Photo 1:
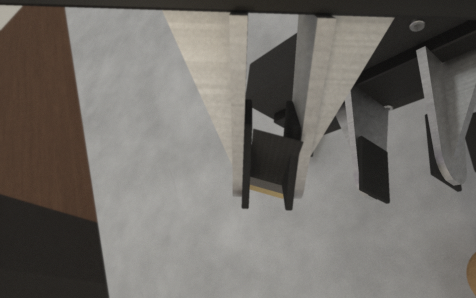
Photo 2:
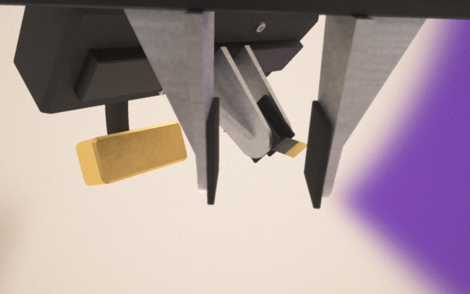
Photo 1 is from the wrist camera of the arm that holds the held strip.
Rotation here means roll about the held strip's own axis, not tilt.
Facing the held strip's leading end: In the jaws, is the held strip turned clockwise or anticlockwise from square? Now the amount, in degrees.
anticlockwise, 14°

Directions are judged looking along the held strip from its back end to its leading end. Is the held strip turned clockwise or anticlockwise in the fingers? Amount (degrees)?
clockwise, 14°
